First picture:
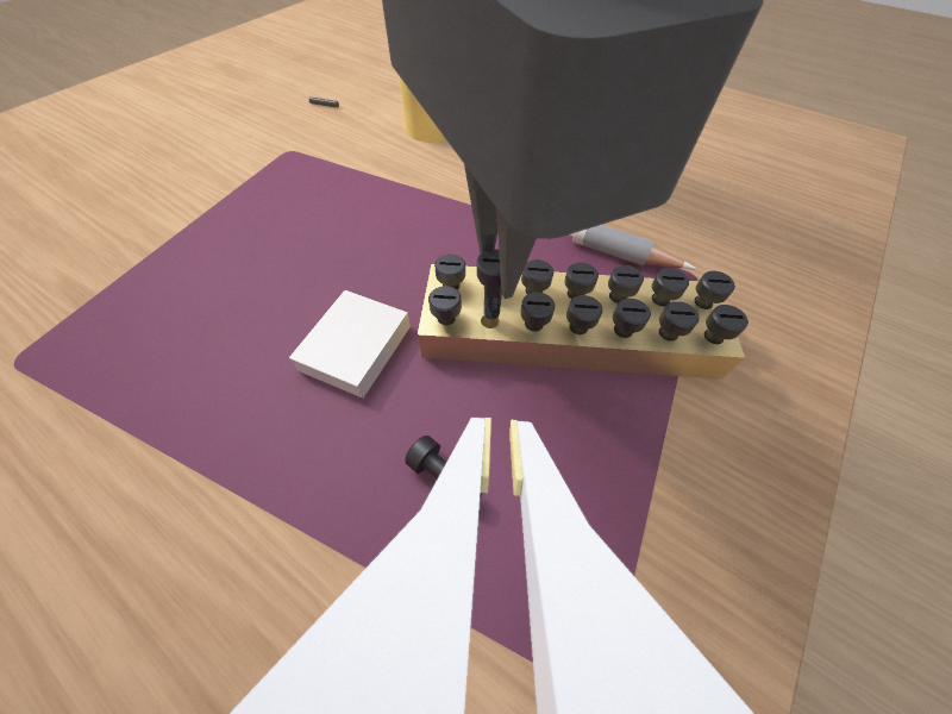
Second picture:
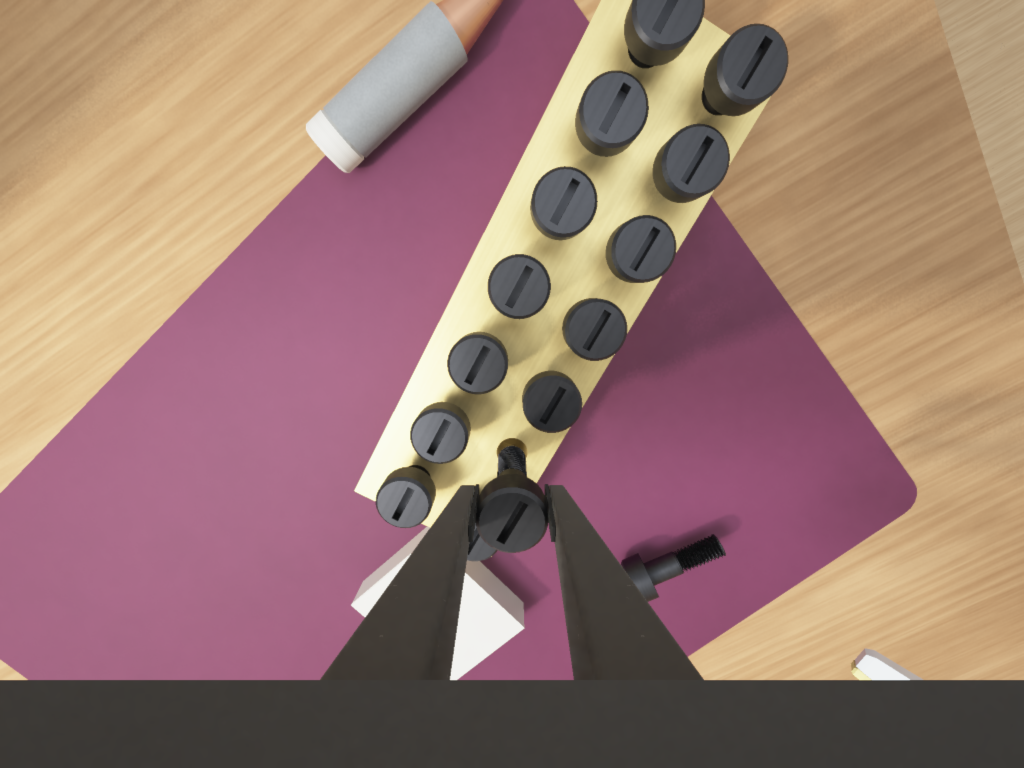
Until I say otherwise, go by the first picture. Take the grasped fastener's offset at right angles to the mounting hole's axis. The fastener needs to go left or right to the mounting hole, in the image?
Left
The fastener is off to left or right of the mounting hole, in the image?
Right
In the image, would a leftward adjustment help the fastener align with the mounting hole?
Yes
